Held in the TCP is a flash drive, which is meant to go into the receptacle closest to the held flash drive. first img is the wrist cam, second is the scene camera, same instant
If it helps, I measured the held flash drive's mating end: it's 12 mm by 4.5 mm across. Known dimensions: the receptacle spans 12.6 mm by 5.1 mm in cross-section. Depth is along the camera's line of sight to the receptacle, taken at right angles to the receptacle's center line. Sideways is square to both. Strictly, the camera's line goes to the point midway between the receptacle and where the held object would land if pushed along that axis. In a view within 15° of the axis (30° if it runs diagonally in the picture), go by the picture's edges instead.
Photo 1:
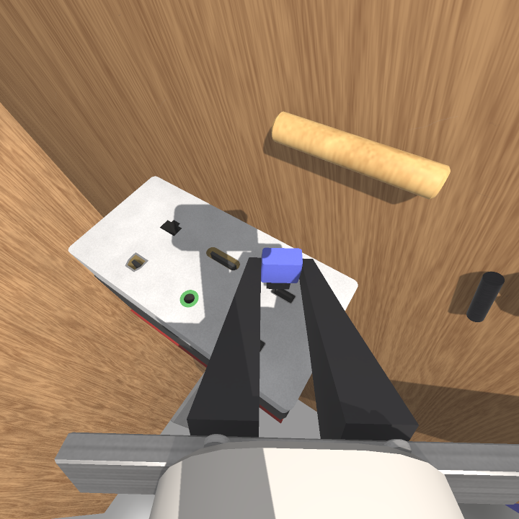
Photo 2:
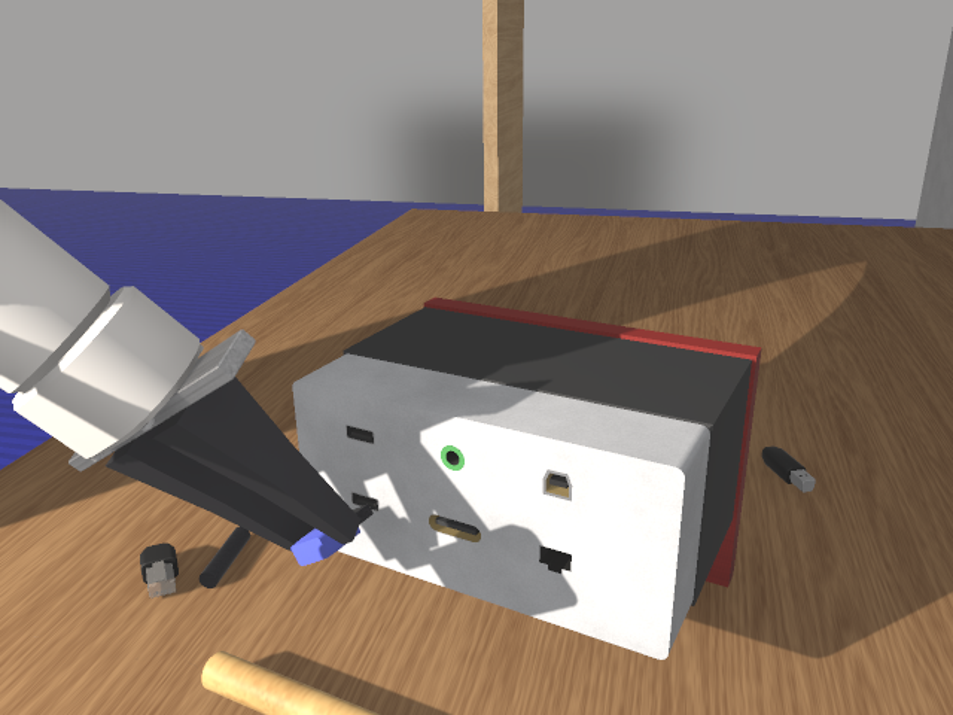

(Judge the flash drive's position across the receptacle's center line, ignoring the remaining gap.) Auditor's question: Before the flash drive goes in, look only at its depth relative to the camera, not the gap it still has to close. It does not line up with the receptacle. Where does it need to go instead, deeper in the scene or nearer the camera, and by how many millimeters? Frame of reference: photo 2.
Deeper in the scene, 2.9 mm

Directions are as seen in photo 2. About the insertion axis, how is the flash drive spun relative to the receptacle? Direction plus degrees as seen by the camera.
CCW 32°

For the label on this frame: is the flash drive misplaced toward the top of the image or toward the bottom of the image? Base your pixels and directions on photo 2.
Bottom

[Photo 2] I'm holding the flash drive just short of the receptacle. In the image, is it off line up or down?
down

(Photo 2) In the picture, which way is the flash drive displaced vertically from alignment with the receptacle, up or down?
Down
